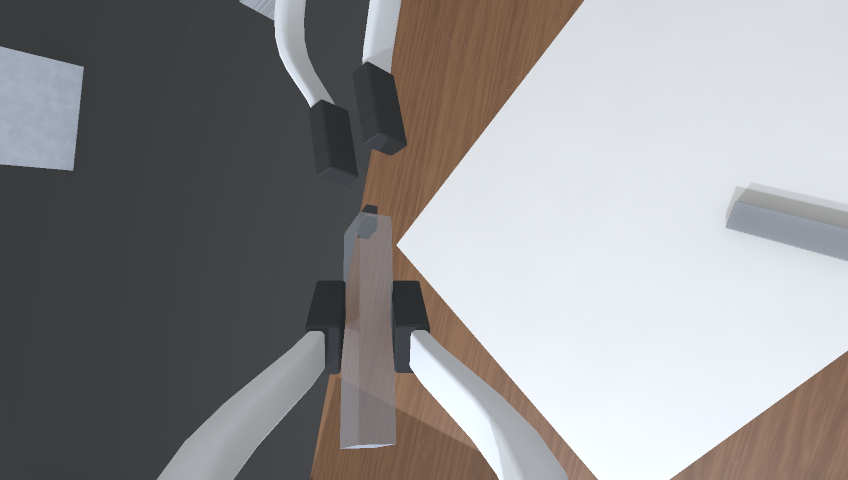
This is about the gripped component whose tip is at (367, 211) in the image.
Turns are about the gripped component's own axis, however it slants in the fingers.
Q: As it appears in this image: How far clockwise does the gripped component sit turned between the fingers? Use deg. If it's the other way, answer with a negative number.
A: 19
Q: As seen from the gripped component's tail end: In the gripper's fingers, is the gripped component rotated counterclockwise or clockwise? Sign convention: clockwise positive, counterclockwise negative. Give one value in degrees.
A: 19
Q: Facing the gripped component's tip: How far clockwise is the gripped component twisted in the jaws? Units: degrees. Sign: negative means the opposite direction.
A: -19
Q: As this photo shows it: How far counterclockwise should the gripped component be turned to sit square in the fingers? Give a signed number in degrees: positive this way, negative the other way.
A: 19
